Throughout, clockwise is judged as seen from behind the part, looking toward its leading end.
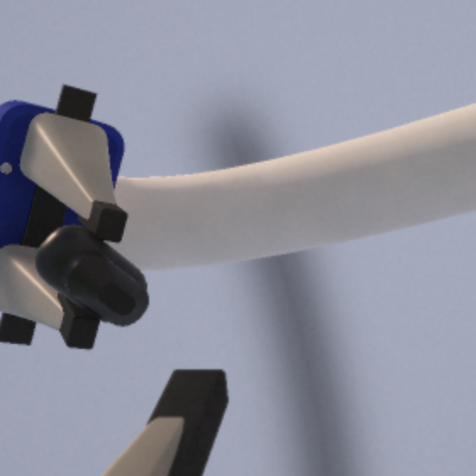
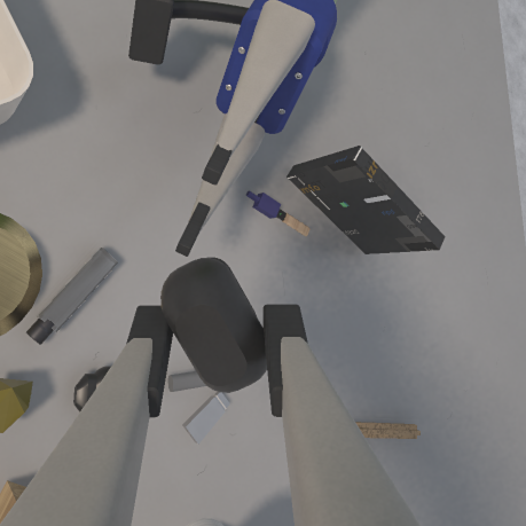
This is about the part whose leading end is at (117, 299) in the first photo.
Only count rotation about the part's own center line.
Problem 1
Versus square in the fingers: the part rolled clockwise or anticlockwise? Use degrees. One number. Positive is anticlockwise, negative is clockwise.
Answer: 28

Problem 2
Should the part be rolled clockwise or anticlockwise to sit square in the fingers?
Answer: Clockwise
